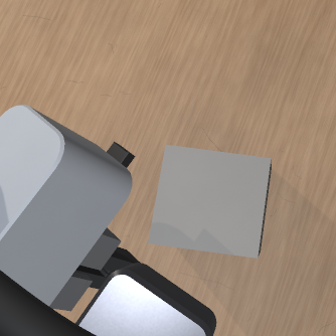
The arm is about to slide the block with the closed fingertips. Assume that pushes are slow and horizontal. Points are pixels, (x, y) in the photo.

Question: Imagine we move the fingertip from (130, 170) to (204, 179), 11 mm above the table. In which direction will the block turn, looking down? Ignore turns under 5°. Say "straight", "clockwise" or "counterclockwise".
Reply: clockwise
